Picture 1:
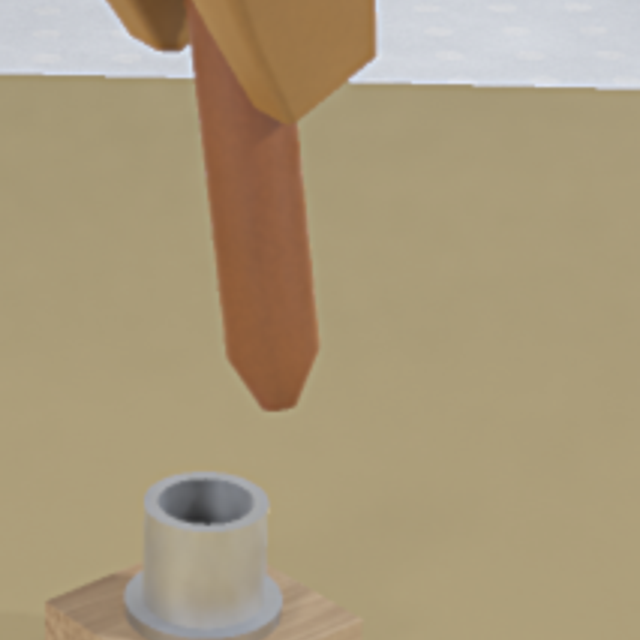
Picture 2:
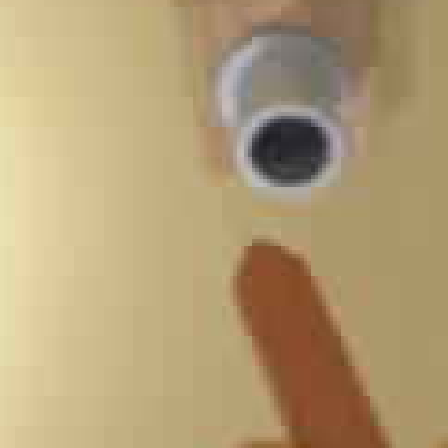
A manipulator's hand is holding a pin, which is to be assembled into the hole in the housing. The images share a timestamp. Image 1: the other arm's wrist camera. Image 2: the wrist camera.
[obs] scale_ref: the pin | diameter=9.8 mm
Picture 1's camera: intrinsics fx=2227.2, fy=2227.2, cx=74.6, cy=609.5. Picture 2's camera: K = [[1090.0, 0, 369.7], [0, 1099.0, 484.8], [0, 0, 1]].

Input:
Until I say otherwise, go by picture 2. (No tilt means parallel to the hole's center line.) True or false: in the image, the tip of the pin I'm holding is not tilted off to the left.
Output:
False

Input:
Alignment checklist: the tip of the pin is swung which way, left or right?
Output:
left

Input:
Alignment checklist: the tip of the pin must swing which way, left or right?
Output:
right

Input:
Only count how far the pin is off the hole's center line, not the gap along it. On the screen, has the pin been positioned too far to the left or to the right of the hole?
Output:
It has been positioned too far to the left.

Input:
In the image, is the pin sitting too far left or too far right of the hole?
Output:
Left

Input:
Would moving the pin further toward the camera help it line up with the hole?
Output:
Yes

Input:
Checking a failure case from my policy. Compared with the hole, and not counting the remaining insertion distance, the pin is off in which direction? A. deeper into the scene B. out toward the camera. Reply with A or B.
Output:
A

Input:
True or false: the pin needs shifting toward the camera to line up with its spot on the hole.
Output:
True
